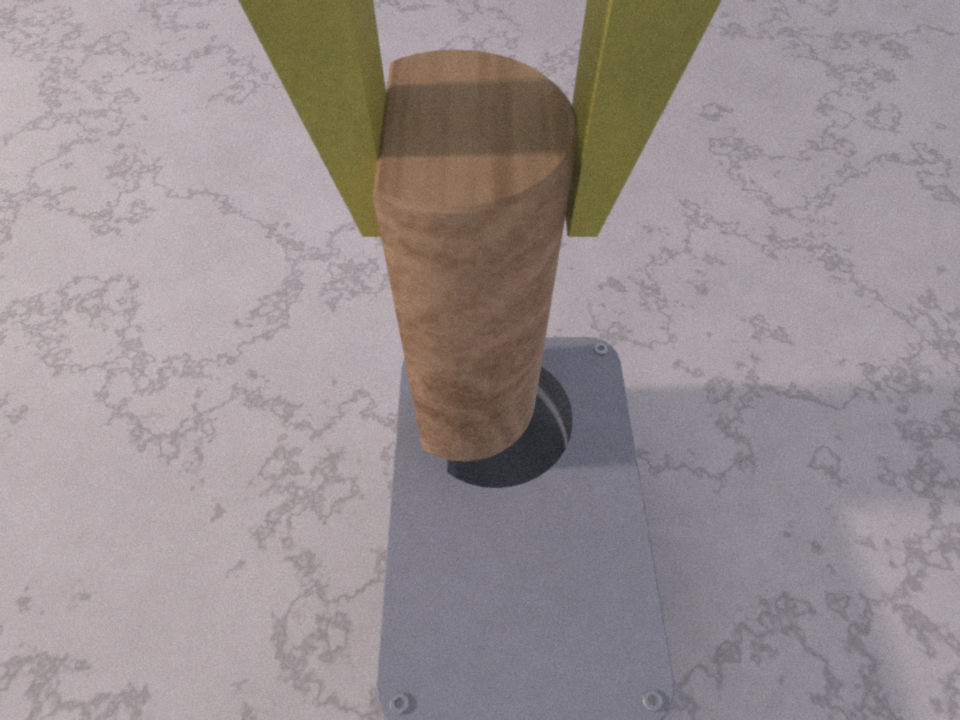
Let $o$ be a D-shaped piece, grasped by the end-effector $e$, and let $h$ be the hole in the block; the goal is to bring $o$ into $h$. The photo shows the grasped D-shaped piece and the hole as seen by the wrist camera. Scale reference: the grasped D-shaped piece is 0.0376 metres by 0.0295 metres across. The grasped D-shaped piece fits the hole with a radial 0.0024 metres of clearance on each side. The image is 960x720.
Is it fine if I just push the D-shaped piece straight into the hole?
No. Swing the D-shaped piece's back end 3° farther from the camera, pivoting on its leading end. Shift the D-shaped piece 0.0081 m right and 0.0024 m closer to the camera. Then slide it straight in.
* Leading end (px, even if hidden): (465, 397)
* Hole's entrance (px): (495, 416)
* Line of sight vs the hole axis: 29°
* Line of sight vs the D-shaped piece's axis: 28°
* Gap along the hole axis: 0.0071 m
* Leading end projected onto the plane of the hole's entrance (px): (466, 410)
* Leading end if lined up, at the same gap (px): (495, 402)
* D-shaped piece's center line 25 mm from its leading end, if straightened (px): (459, 342)
